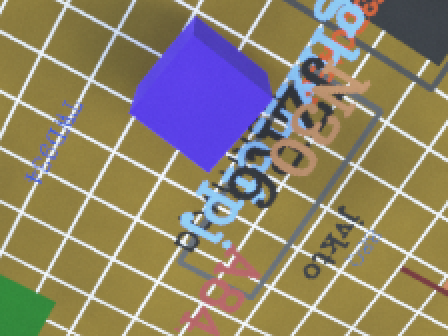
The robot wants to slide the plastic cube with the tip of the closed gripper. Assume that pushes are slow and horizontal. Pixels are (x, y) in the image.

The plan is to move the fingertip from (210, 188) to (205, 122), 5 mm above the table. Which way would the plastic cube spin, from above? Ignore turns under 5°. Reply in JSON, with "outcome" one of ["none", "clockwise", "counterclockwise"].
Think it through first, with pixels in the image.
In the image, it goes mostly up.
The center of mass is at (201, 91). Projected to the push's height, it's at (202, 82).
The push's line passes through the center of mass.
Pushing up, through the center of mass, slides it with almost no turn.
Answer: {"outcome": "none"}
